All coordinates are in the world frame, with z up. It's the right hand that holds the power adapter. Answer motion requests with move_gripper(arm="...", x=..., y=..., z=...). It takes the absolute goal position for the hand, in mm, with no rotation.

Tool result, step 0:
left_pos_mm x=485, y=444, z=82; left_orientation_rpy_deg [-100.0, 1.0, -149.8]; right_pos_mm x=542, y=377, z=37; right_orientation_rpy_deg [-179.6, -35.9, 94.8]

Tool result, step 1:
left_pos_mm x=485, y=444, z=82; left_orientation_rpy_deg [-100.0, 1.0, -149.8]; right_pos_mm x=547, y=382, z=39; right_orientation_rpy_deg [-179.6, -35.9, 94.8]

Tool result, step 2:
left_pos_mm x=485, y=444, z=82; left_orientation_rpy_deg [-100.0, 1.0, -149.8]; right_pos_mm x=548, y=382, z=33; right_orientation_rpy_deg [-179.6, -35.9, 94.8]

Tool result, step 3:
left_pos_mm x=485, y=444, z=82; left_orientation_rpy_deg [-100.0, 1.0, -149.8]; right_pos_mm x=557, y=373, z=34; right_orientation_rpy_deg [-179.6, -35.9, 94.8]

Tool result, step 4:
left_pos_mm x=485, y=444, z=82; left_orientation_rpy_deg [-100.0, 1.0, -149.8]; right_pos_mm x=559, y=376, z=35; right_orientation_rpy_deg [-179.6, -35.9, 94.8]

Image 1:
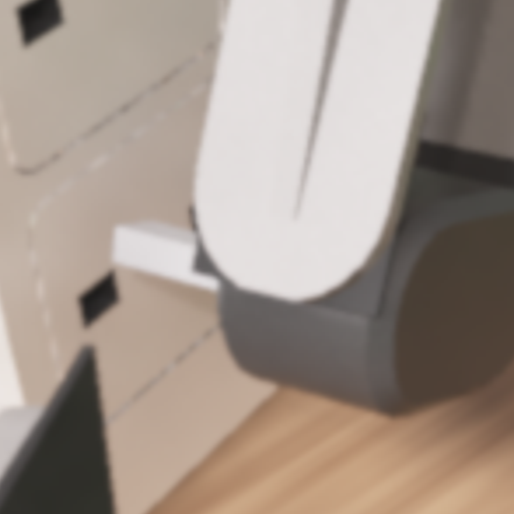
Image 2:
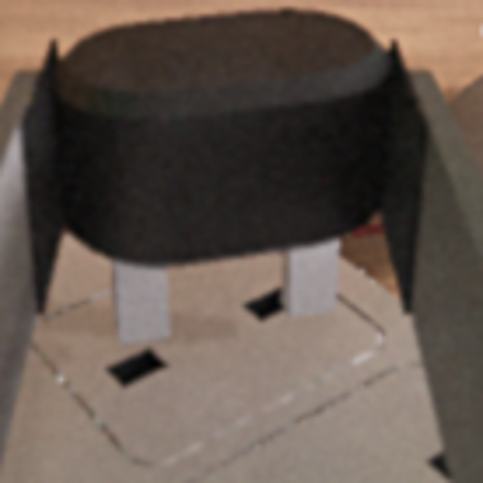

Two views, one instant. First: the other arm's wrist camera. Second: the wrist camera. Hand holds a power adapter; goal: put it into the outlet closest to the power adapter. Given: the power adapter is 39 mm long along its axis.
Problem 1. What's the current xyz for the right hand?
x=559, y=376, z=35
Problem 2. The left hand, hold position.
move_gripper(arm="left", x=485, y=444, z=82)
